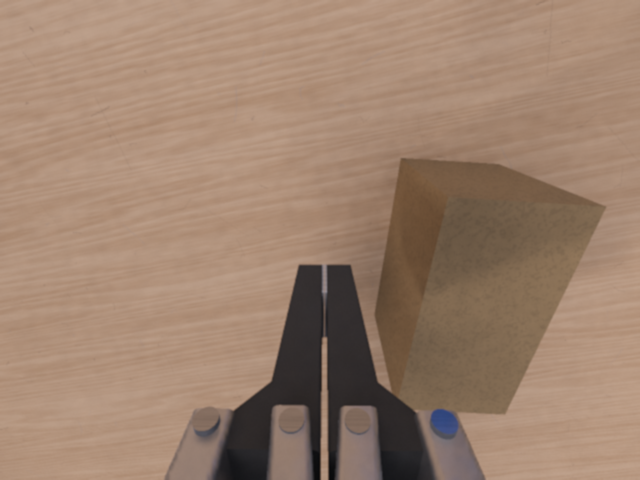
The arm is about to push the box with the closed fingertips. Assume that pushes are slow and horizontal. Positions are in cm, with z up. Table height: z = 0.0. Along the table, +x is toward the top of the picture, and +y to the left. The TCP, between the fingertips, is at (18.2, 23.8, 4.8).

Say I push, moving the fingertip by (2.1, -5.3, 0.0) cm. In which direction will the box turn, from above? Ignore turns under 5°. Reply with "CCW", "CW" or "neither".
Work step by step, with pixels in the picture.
The push goes from (324, 286) to (482, 235).
In the picture, it goes mostly right.
The center of mass is at (450, 279). Projected to the push's height, it's at (468, 306).
The push's line passes above the center of mass.
Pushing right, above the center of mass, turns it clockwise.
Answer: CW
